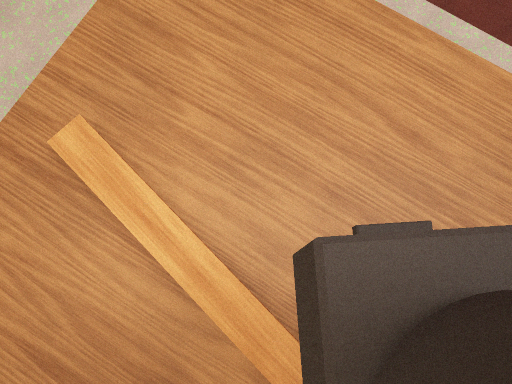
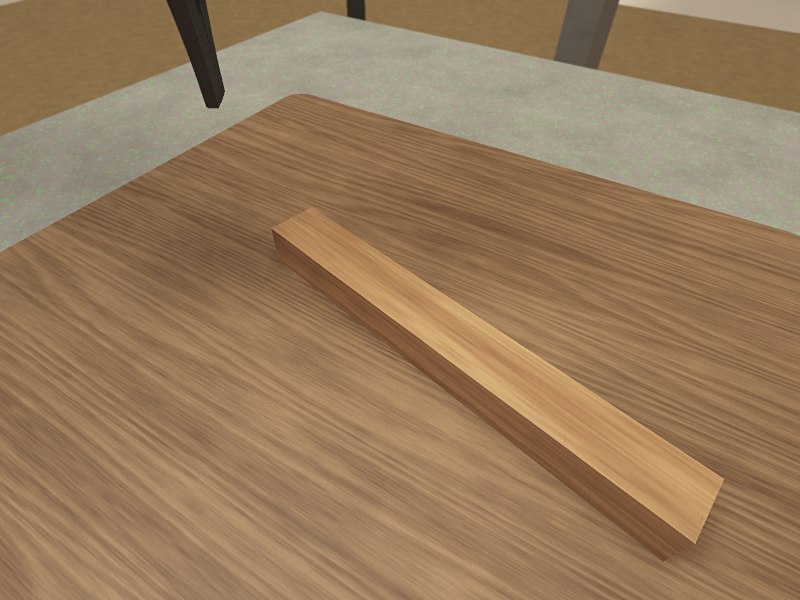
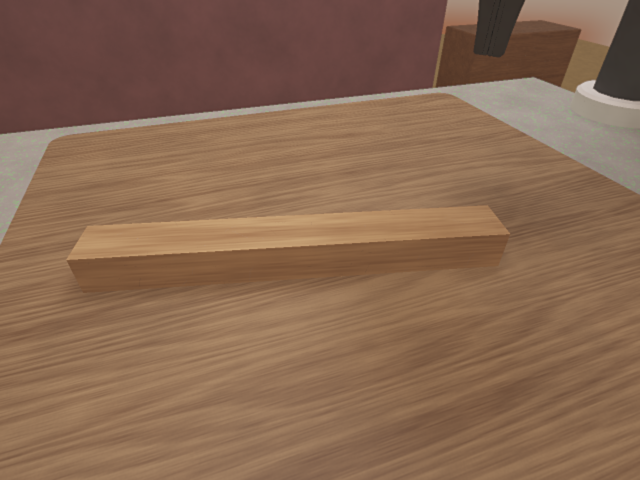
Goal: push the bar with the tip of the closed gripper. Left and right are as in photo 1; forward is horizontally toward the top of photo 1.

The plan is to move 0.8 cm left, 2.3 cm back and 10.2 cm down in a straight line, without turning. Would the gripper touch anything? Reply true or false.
true
